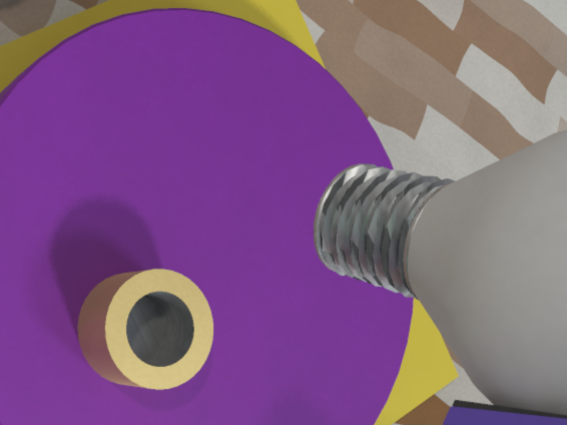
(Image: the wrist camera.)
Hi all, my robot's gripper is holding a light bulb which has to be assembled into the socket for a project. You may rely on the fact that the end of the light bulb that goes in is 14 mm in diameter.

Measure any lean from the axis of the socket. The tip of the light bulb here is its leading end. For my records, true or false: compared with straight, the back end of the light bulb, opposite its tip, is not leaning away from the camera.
False
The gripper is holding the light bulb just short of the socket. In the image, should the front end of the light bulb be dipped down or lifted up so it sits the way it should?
down
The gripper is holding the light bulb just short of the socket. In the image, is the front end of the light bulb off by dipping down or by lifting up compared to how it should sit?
up
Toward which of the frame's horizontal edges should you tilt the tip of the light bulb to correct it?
Toward the bottom edge
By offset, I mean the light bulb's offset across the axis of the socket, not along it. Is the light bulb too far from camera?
No
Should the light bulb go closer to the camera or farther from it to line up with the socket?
Farther
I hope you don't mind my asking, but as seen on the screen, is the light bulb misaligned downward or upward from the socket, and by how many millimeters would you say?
Upward, 15 mm
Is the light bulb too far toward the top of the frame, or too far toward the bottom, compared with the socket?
Too far toward the top
